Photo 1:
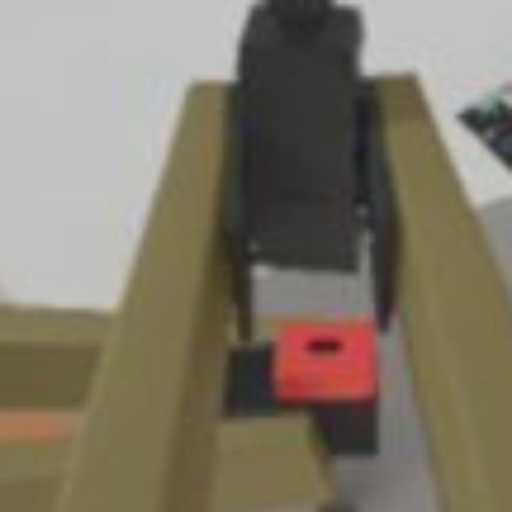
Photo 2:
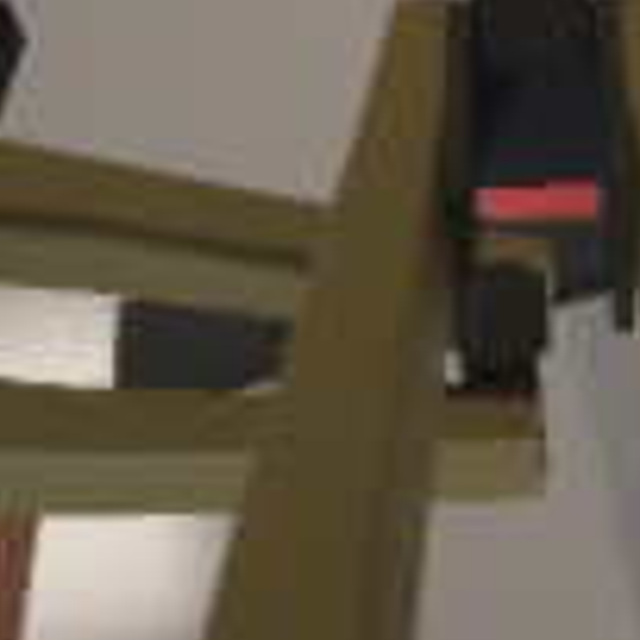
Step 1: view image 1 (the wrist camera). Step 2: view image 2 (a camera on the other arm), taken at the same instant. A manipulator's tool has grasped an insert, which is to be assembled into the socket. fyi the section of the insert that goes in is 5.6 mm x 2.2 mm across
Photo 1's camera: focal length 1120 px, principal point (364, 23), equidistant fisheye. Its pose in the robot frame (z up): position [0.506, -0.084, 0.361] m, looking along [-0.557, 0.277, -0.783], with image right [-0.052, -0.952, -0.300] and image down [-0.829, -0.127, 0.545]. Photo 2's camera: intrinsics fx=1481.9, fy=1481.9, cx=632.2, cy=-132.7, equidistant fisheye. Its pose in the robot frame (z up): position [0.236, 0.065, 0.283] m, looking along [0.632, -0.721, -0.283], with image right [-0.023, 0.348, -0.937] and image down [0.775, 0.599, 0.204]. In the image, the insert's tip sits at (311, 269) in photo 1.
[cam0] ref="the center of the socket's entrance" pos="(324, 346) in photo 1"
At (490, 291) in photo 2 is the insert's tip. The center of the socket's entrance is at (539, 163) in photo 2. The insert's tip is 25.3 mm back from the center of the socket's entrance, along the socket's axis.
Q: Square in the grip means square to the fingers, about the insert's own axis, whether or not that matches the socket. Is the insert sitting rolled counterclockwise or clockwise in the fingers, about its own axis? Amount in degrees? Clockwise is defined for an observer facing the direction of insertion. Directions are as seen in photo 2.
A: Hard to tell from this view: probably between 30° clockwise and 3° counterclockwise. A closer look or another angle would help.

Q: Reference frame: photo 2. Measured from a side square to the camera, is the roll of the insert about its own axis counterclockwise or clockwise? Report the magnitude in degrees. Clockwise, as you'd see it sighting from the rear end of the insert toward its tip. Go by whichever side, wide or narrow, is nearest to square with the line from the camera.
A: Unclear from this view: probably between 19° clockwise and 19° counterclockwise. I'd look again from closer, or from another side.

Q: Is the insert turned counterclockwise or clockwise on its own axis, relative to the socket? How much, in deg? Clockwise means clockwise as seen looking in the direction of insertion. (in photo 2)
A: Can't tell exactly from this view: probably between 33° clockwise and 0°. A closer look or another angle would help.

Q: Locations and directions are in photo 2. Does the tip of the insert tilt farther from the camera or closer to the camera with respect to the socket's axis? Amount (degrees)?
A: 3° closer
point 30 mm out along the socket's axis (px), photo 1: (308, 213)
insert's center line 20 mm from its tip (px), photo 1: (306, 163)
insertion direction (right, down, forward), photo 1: [0.05, 0.83, 0.55]
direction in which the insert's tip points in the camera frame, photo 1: [0.00, 0.84, 0.55]
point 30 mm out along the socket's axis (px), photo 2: (546, 312)
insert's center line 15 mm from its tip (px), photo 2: (498, 349)
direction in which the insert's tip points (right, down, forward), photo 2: [0.01, -0.74, -0.67]
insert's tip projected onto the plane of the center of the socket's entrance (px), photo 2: (479, 162)
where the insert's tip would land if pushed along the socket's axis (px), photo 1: (324, 378)

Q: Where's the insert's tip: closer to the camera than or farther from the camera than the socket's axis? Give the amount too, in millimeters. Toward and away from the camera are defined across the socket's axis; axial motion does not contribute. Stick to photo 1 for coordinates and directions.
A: 6.7 mm closer
